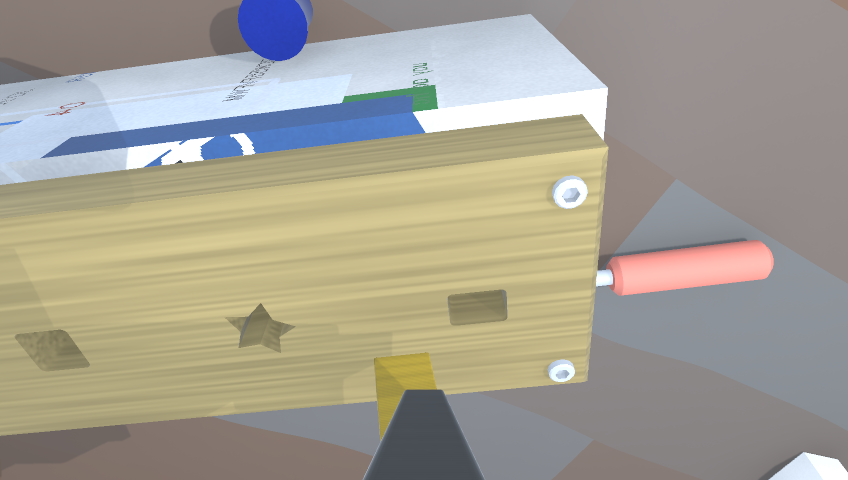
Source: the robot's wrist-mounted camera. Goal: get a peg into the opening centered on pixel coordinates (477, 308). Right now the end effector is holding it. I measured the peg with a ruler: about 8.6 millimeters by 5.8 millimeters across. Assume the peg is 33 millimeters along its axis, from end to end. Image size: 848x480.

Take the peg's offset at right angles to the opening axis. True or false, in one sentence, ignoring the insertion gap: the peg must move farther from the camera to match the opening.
False, it must not move farther from the camera.

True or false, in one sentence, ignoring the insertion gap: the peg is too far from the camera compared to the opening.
True, it is too far from the camera.

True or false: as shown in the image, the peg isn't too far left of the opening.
False

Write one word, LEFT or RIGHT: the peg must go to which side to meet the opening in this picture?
RIGHT

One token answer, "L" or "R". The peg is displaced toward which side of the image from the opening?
L

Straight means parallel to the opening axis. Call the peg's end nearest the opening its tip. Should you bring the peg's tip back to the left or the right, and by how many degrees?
The right, 8°

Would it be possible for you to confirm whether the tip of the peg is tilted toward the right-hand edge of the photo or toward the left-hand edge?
It is tilted toward the left-hand edge.

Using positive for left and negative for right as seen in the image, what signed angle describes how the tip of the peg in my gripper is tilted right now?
8°

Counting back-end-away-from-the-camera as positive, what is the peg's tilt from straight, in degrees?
-3 degrees

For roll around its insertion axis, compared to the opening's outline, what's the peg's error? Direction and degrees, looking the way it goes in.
Clockwise 7°

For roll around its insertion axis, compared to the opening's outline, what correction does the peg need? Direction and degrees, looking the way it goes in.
Counterclockwise 7°
